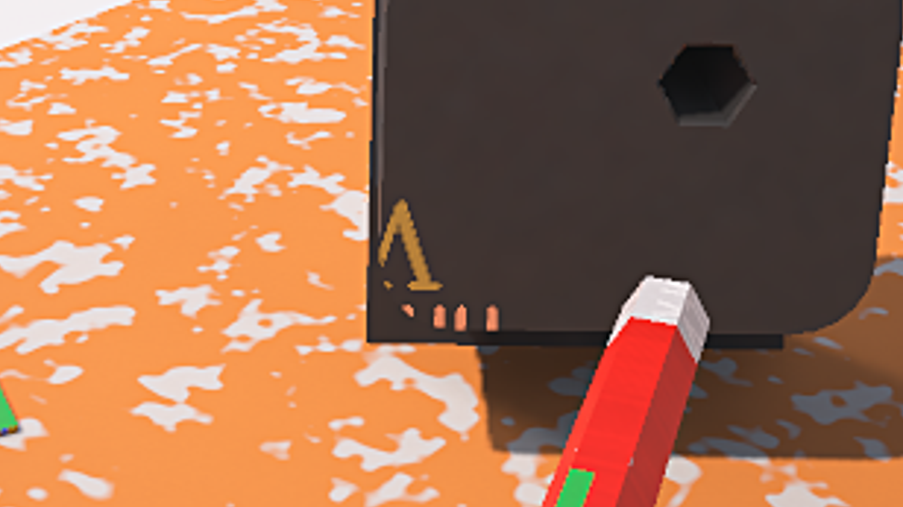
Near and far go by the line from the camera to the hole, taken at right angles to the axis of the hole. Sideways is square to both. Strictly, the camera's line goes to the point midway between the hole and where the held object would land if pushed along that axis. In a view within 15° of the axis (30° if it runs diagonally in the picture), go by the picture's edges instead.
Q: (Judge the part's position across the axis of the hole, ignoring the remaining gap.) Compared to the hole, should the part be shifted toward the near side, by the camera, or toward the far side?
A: Toward the near side, 12 mm.

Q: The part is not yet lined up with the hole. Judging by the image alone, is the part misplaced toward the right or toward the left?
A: Toward the left

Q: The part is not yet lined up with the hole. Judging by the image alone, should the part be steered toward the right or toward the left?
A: Toward the right

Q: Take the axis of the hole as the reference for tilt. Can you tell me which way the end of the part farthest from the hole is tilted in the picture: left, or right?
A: Left

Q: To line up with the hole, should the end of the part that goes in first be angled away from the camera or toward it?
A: toward
